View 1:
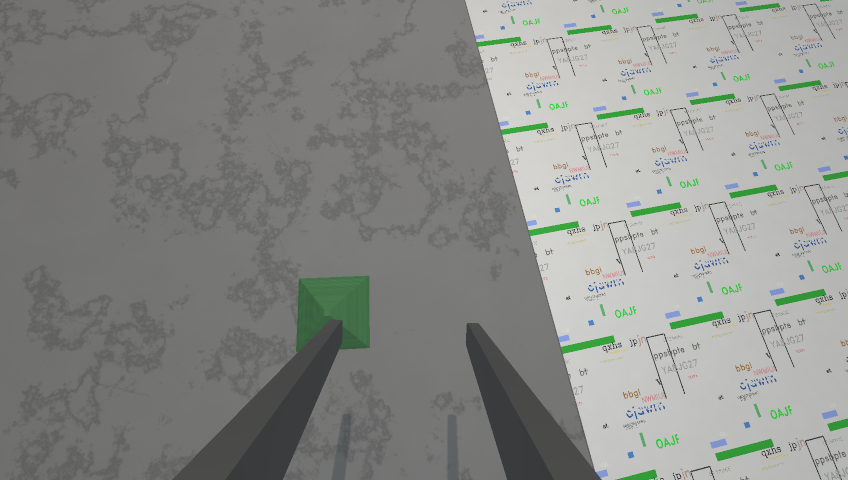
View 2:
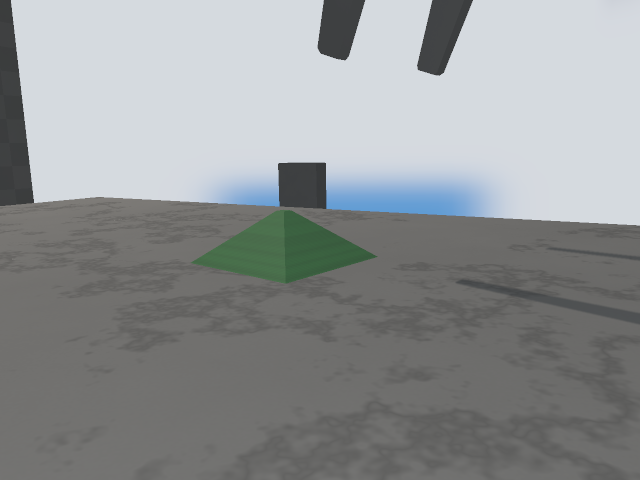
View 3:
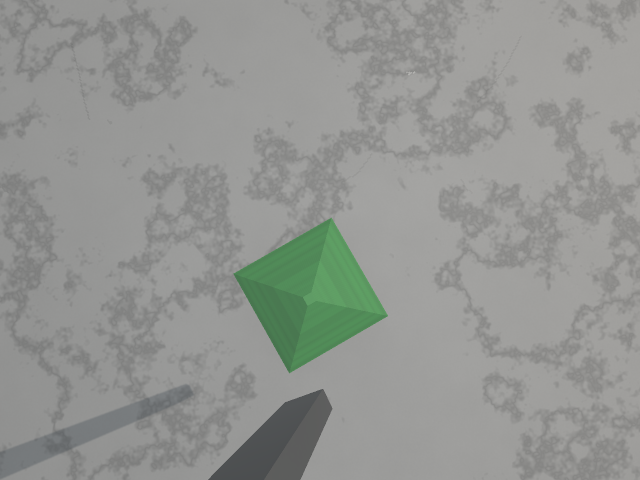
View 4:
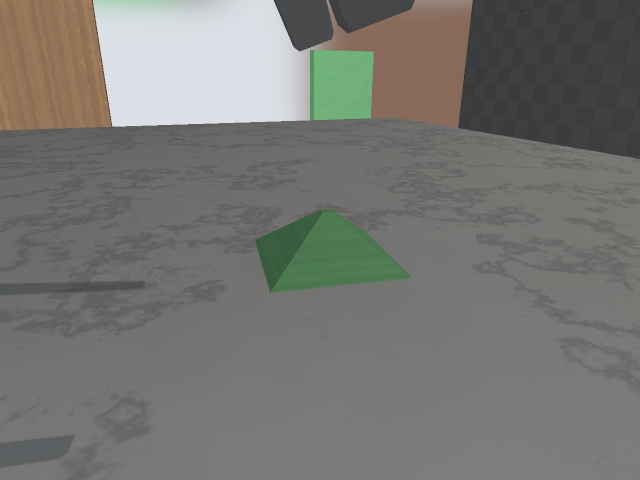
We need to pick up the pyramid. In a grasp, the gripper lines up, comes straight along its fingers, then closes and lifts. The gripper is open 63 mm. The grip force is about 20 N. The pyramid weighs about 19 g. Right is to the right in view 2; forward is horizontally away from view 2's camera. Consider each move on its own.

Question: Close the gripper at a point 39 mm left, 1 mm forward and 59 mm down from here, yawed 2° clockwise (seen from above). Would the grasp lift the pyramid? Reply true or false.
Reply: false

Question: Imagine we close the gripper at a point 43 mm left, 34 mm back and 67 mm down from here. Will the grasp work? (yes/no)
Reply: no

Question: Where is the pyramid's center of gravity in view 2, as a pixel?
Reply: (284, 246)
